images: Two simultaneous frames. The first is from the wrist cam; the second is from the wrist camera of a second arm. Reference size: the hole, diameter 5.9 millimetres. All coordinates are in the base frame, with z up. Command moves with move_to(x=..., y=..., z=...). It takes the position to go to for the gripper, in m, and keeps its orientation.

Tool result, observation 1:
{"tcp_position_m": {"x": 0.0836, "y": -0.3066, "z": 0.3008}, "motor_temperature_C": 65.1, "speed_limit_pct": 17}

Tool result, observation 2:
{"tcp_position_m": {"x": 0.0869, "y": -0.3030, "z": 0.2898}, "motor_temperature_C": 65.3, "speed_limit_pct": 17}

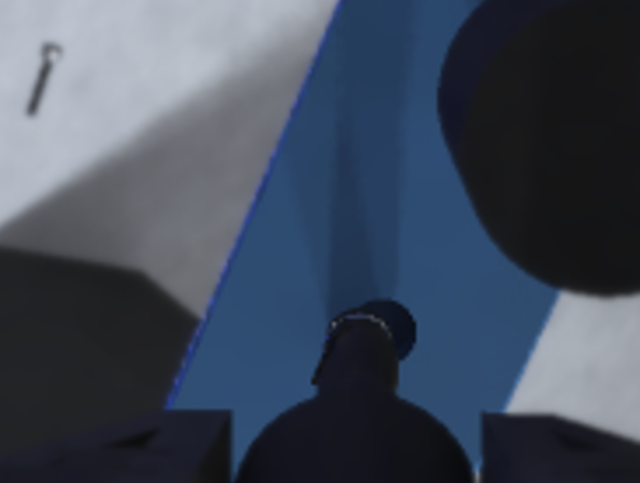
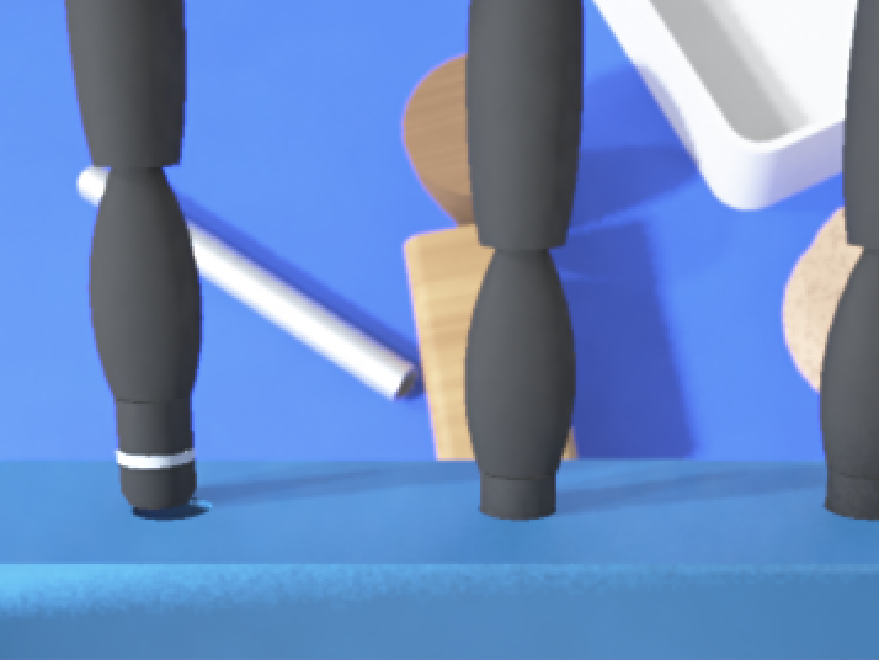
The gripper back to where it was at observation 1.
move_to(x=0.0836, y=-0.3066, z=0.3008)
